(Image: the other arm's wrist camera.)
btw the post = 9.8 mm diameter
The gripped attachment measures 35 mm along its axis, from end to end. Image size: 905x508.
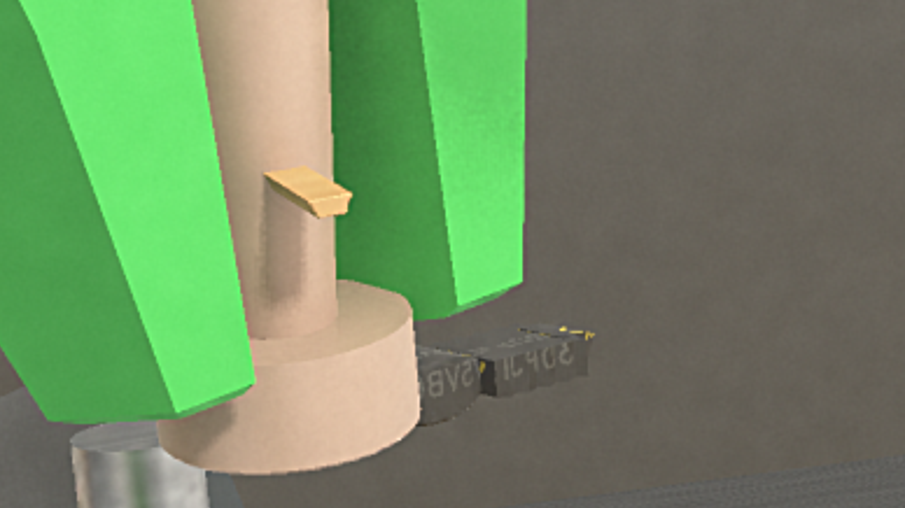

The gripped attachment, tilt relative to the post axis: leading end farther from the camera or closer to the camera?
Farther
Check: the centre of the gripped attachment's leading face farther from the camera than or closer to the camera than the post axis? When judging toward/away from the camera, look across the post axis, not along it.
Closer
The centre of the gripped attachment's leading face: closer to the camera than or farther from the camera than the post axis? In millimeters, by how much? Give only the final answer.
8.3 mm closer
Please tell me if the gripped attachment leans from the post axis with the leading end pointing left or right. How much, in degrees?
1° right
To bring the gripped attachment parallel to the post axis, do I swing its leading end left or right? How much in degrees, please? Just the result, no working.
1° left
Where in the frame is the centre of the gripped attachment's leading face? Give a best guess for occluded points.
(290, 425)
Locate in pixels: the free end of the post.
(135, 433)
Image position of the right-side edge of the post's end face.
(200, 427)
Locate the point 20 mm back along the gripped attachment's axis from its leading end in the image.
(261, 165)
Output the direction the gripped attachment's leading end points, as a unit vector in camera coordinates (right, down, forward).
[0.04, 0.93, 0.37]
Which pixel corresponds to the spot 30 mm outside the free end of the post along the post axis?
(88, 42)
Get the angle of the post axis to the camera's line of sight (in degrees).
76
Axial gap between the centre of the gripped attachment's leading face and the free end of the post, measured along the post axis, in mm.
1.5 mm
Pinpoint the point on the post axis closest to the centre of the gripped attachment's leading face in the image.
(133, 415)
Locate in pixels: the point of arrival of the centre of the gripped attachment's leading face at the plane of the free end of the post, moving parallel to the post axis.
(292, 445)
